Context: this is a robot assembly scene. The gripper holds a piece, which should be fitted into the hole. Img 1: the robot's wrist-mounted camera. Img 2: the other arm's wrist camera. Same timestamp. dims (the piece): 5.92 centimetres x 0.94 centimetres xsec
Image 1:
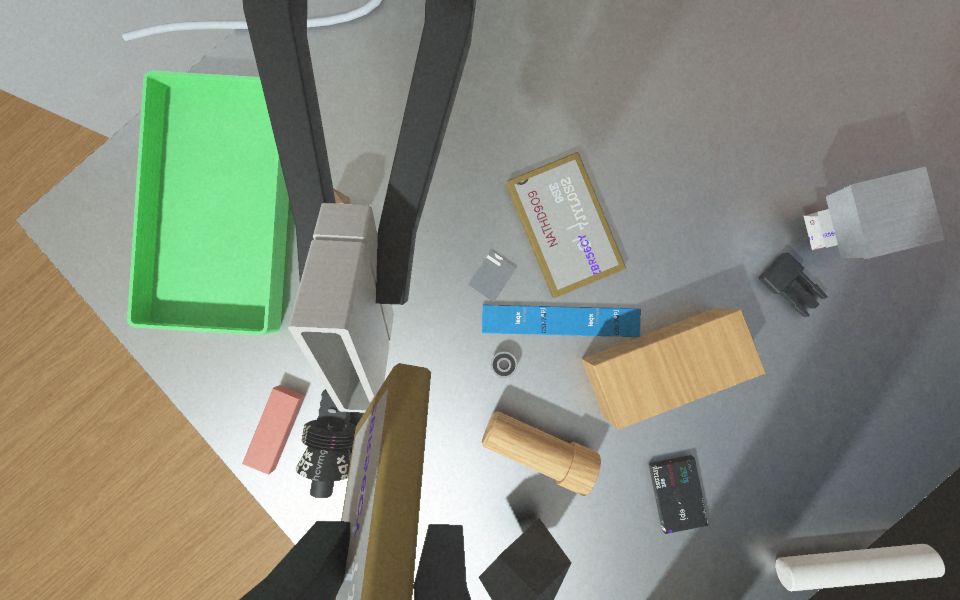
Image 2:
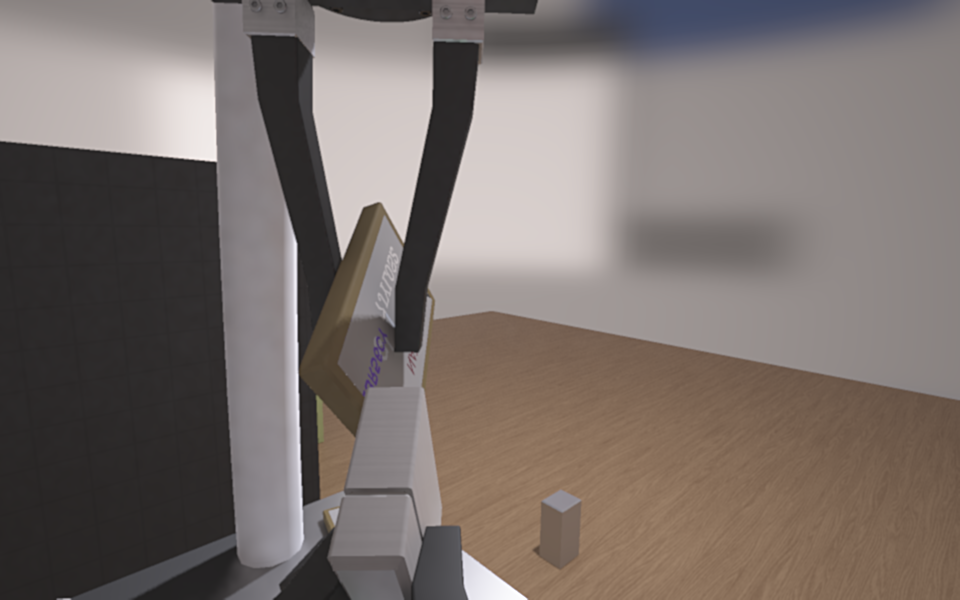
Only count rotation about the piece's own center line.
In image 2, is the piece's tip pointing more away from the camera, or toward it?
Toward
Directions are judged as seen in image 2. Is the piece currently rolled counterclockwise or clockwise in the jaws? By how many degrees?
22 deg counterclockwise
